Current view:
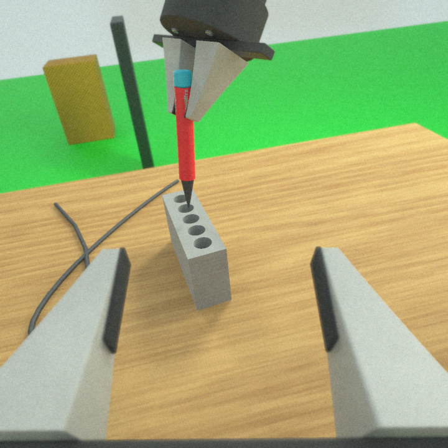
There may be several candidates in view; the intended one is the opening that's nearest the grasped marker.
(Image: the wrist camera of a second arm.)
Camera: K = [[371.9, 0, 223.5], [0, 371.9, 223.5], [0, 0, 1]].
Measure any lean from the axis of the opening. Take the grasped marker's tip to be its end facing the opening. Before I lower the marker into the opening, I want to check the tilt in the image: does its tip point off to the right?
No

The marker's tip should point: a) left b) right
b

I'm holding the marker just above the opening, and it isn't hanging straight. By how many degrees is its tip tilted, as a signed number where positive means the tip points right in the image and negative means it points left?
-6°

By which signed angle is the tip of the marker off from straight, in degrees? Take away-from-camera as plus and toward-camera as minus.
-4°

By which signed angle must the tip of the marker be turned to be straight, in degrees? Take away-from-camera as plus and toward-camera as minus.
+4°
